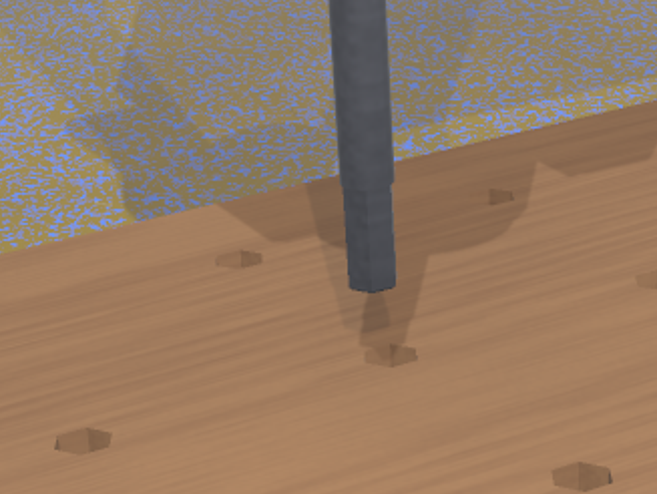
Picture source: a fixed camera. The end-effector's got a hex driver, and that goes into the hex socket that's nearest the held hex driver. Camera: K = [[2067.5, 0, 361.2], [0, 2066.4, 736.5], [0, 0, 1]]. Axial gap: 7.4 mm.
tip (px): (373,285)
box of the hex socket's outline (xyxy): [364, 344, 416, 366]
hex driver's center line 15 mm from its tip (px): (364,127)
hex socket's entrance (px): (390,355)
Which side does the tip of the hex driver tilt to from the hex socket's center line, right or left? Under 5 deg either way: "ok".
ok
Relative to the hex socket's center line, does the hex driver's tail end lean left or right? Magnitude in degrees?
1 deg left
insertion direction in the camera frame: [0.04, 0.83, 0.56]
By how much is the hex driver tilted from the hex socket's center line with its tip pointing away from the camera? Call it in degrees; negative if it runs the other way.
-1
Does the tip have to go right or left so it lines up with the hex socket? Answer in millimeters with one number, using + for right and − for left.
+1.4
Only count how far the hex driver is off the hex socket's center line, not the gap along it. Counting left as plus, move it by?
-1.4 mm
